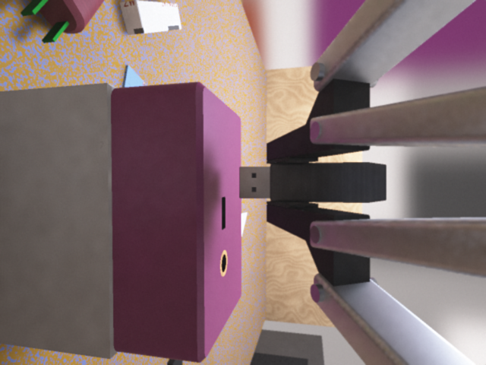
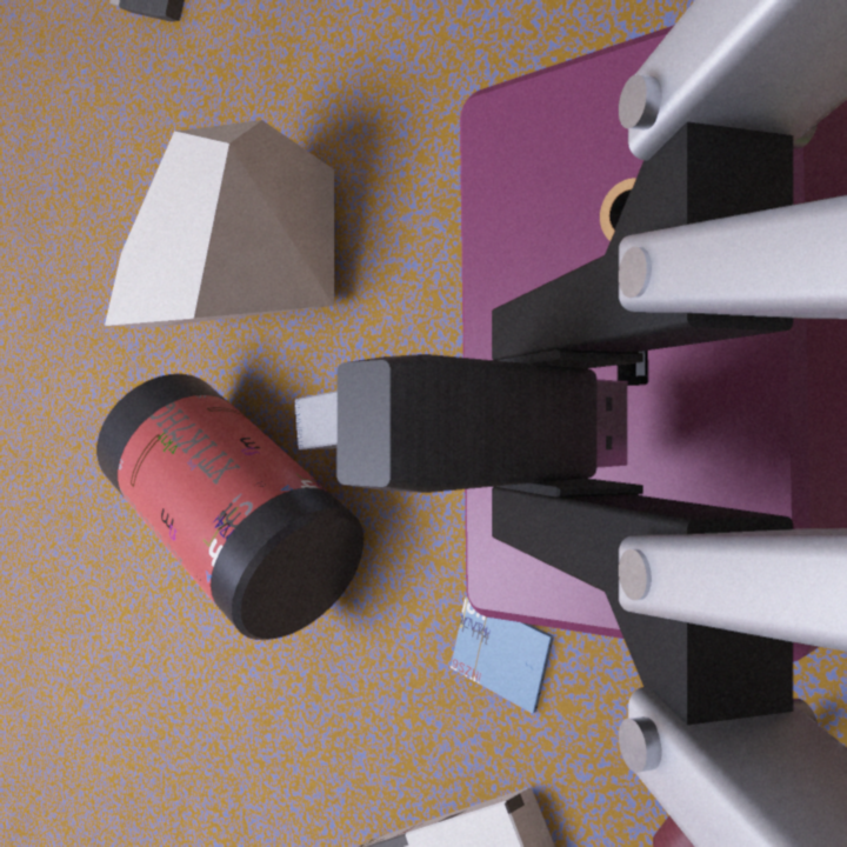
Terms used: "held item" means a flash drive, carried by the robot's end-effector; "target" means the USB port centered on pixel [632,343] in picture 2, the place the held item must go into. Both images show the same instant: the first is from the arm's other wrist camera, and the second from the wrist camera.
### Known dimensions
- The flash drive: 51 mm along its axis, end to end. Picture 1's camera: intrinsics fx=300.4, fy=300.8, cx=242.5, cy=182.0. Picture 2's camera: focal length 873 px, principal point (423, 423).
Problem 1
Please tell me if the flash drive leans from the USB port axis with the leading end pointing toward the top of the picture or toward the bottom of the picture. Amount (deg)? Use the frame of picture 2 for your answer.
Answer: 0°
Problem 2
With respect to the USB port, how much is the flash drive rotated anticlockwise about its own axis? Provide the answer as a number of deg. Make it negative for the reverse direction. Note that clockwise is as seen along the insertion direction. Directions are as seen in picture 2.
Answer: -1
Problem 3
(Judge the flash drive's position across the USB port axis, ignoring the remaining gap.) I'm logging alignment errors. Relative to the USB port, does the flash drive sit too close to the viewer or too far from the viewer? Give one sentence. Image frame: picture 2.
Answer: It sits too close to the viewer.
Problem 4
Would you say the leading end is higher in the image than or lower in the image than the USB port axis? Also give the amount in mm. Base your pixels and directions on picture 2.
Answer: Lower, 11.9 mm
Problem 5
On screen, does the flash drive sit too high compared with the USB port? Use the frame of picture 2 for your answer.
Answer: No
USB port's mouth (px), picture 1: (223, 213)
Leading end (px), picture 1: (240, 182)
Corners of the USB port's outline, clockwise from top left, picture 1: (221, 197), (225, 196), (225, 228), (221, 230)
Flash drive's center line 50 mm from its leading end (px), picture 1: (379, 182)
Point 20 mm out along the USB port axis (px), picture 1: (274, 214)
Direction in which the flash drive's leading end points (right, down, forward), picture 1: [-0.98, 0.00, 0.21]
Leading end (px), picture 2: (614, 423)
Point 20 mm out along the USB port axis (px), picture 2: (561, 333)
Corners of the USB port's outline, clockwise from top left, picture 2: (615, 303), (647, 299), (648, 385), (617, 386)
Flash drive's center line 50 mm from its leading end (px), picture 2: (372, 423)
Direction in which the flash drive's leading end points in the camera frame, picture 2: [0.65, 0.00, 0.76]
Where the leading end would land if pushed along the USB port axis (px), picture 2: (637, 423)
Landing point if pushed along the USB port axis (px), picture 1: (223, 182)
